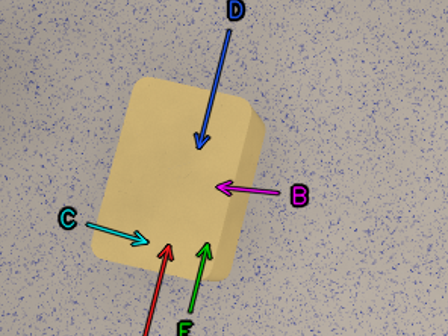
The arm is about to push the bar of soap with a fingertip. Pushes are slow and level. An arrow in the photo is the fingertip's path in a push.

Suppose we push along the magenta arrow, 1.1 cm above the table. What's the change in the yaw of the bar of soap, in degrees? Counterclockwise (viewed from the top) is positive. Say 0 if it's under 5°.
0

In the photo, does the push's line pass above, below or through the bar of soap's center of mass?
Through it

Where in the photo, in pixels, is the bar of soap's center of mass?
[184, 183]

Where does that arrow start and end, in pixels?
From [278, 193] to [218, 187]
